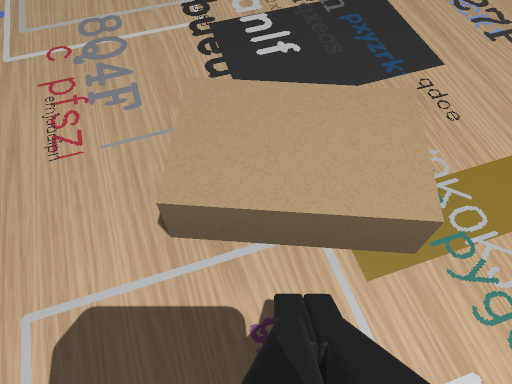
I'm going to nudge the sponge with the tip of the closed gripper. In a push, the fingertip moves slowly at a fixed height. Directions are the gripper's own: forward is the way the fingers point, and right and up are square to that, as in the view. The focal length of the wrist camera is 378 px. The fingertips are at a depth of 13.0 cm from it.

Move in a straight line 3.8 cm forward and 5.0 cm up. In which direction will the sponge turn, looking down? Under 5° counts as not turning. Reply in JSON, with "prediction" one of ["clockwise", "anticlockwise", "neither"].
{"prediction": "neither"}
